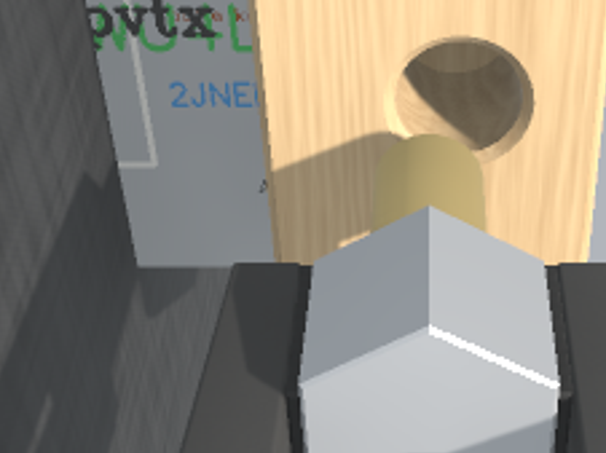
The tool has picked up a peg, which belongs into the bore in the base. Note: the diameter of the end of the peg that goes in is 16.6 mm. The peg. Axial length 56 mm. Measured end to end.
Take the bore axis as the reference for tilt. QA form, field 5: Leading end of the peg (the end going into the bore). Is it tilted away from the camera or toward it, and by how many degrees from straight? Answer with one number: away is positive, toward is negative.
2°
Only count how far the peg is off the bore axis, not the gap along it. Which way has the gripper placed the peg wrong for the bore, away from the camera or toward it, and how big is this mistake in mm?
Away from the camera, 9.6 mm.
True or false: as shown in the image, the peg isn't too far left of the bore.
False
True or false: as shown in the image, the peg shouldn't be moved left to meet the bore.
True
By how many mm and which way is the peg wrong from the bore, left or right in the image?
4.7 mm left
